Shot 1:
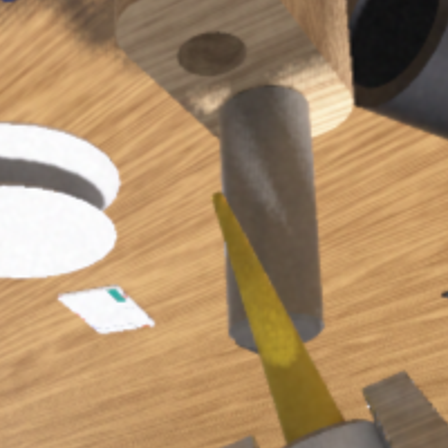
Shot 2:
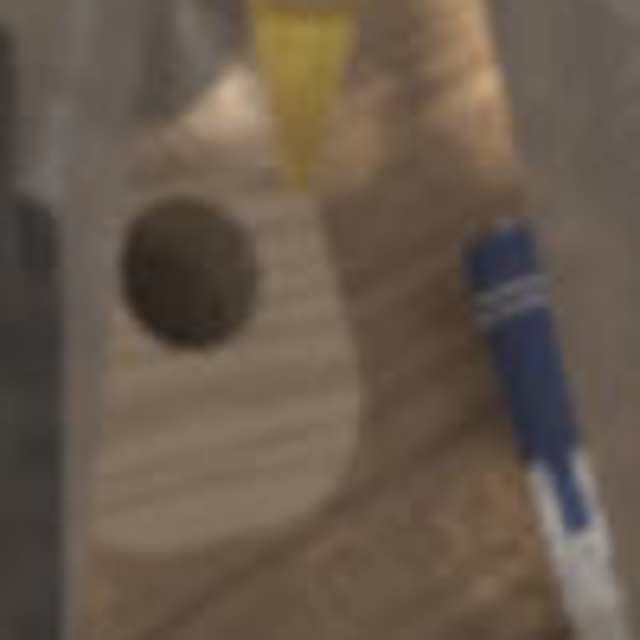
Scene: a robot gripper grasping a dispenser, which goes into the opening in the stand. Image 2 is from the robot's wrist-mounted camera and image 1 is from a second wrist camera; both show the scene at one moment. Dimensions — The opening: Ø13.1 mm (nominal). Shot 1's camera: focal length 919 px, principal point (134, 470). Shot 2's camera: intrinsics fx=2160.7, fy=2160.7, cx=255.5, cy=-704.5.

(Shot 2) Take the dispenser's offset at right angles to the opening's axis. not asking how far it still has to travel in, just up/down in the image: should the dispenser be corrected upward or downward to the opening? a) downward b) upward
b

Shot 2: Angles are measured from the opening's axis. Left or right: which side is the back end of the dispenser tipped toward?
Left

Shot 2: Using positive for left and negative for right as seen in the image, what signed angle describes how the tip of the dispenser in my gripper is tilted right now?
-18°

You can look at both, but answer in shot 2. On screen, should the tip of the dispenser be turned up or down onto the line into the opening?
up

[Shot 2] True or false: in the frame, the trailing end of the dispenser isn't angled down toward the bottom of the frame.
True

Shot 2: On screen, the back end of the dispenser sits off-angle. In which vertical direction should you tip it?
Down
